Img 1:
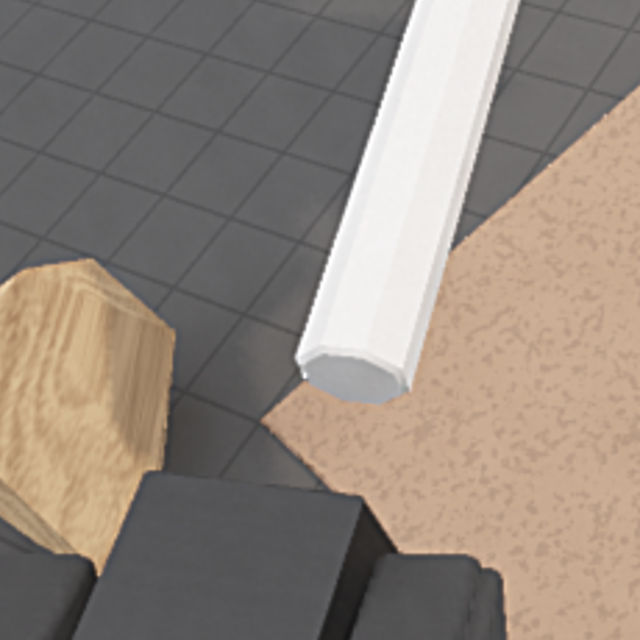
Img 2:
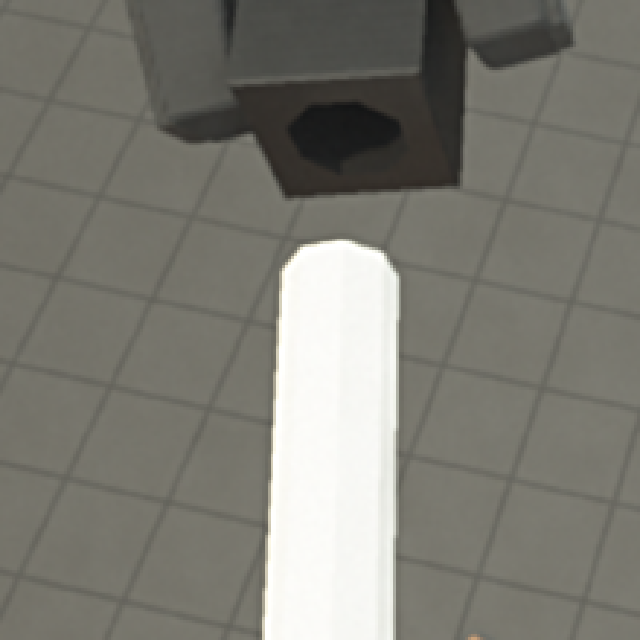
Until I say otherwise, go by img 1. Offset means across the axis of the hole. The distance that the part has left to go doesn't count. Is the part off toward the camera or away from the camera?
away from the camera

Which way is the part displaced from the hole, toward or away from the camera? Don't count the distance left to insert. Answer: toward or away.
away

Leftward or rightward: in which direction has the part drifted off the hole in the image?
Rightward

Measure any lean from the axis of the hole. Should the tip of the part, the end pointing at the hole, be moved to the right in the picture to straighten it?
No

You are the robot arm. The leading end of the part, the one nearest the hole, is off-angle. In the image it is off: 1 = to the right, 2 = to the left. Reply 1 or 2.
1

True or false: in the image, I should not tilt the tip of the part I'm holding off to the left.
False

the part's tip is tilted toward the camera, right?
yes

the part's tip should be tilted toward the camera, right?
no
